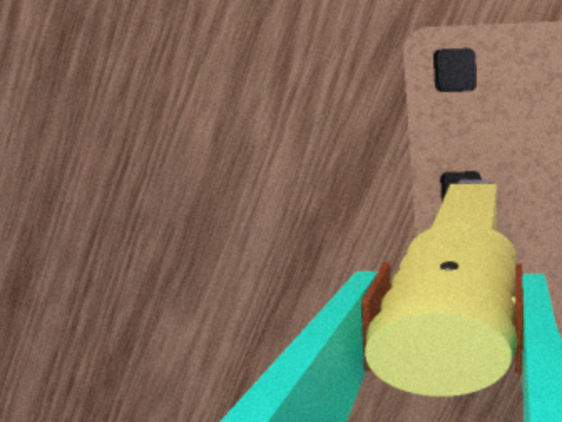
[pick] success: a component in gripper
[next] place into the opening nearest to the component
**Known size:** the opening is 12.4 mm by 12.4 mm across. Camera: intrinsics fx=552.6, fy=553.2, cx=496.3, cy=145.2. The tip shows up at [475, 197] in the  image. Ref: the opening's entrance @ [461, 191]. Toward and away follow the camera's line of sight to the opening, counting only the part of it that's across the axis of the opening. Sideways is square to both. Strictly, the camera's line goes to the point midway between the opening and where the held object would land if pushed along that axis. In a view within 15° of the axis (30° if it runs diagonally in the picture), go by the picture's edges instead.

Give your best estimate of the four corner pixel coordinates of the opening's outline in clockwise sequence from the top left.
[439, 171], [481, 170], [482, 211], [442, 211]
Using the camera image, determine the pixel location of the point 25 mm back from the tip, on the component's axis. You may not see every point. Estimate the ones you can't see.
[468, 224]
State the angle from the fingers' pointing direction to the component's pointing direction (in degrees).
0.0°
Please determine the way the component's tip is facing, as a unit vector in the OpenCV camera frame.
[0.03, -0.19, 0.98]
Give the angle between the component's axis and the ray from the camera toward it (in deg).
16.6°
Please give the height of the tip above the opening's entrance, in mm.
0.3 mm
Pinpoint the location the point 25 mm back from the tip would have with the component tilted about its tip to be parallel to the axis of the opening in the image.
[466, 224]
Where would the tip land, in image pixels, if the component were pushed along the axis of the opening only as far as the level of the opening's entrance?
[475, 197]
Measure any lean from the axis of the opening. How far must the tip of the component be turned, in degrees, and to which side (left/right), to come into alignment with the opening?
1.6 degrees, right
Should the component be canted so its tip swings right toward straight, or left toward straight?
Right
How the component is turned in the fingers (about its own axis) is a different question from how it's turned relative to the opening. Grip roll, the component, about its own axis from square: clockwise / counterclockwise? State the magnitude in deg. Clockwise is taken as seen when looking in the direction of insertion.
0.0°
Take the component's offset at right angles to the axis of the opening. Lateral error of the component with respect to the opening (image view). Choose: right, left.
Right
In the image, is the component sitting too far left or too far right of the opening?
Right
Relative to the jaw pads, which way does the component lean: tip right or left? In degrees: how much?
0.0°
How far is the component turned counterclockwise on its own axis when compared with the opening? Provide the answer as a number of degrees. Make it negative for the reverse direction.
-2.3
